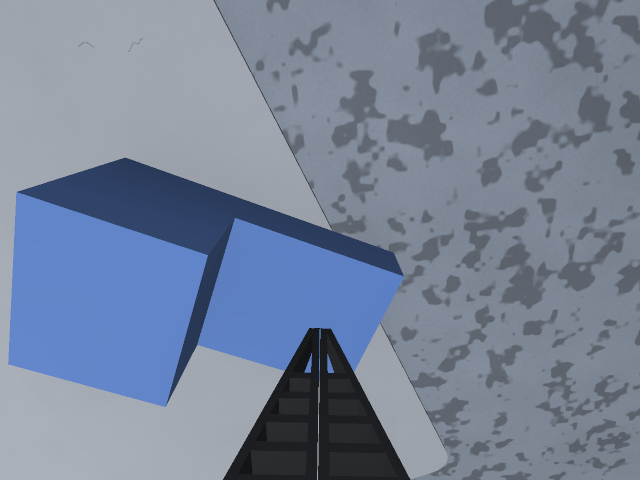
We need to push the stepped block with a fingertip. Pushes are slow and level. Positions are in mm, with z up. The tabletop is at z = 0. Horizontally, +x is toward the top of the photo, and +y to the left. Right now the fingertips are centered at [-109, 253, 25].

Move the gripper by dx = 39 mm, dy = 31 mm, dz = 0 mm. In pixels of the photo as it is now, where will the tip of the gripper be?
[202, 213]

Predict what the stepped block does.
It slides, and turns counterclockwise by about 20° (seen from above).
